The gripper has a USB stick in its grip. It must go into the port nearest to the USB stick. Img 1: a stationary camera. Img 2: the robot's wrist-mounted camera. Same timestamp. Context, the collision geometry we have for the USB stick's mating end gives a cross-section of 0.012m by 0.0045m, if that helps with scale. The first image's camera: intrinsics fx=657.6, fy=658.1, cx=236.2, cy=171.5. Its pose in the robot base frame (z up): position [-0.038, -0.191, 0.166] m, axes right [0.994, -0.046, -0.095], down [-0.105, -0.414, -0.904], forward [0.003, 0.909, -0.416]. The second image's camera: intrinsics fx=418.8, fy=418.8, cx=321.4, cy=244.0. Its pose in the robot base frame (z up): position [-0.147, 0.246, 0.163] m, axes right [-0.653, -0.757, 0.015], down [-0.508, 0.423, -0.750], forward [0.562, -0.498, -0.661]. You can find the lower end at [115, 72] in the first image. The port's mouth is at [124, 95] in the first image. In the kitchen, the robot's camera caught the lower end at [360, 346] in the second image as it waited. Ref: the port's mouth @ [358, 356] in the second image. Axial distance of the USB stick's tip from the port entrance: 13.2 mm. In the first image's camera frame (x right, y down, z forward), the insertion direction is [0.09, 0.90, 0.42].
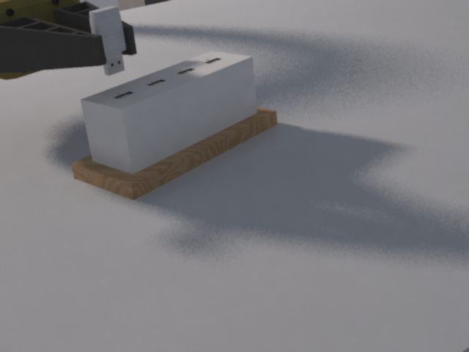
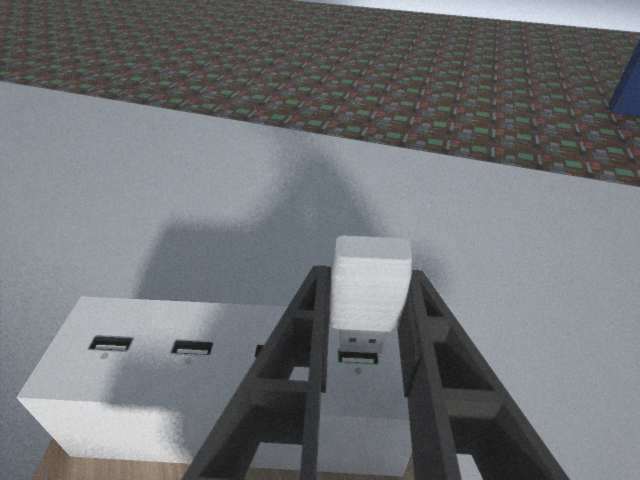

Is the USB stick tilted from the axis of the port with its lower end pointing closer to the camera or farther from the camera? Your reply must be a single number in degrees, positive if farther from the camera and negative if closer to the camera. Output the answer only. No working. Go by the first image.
0
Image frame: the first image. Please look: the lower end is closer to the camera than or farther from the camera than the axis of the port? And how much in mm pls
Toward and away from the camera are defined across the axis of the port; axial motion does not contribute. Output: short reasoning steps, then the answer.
The first image: lower end at [115, 72], port at [124, 95]
The second image: lower end at [360, 346], port at [358, 356]
Let g be the gap along the axis, d the offset away from the first image's camera, and s the offset to the right in the first image
s ≈ -3.0 mm
In the first image it looks 13.9 mm out along the axis: 0.96 g + 0.29 d = 13.9
In the second image it looks 2.9 mm out along the axis: 0.56 g - 0.72 d + 0.41 s = 2.9
Solving: g = 13.1 mm, d = 4.5 mm
=> farther, 4.5 mm
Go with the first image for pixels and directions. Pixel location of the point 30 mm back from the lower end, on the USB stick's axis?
[106, 22]
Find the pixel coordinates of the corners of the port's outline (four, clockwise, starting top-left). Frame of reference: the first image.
[113, 97], [129, 91], [134, 92], [118, 98]
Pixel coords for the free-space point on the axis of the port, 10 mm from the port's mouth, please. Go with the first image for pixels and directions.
[121, 79]
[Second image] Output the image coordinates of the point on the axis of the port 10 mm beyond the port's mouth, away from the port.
[360, 337]
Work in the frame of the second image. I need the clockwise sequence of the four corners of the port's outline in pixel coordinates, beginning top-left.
[338, 348], [377, 350], [378, 364], [338, 361]
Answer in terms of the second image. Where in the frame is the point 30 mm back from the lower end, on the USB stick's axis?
[370, 270]
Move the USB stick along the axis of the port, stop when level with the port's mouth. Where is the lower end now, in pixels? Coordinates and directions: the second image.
[357, 371]
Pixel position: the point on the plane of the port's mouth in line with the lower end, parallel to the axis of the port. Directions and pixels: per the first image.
[118, 93]
